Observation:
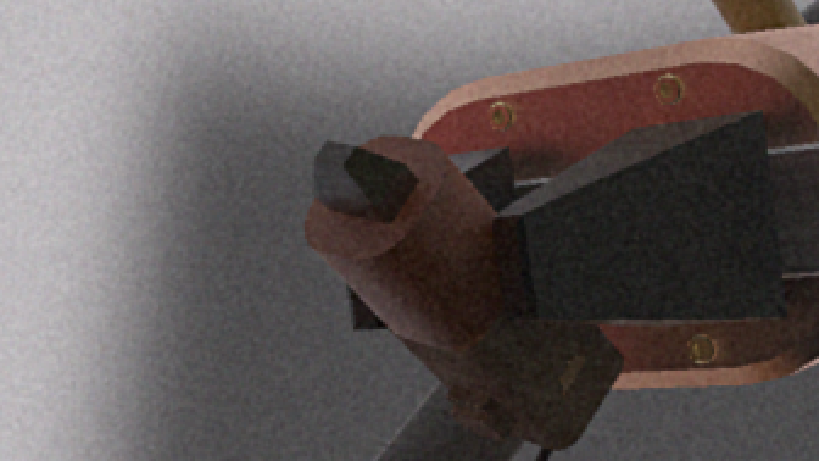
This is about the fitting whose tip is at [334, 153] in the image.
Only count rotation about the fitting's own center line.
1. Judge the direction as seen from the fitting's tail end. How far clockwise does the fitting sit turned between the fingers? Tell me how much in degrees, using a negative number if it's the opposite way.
-17
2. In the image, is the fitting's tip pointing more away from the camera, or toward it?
Toward
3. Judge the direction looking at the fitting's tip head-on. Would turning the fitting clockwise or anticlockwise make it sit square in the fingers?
Anticlockwise
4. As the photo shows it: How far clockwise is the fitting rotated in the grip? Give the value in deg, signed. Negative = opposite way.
17
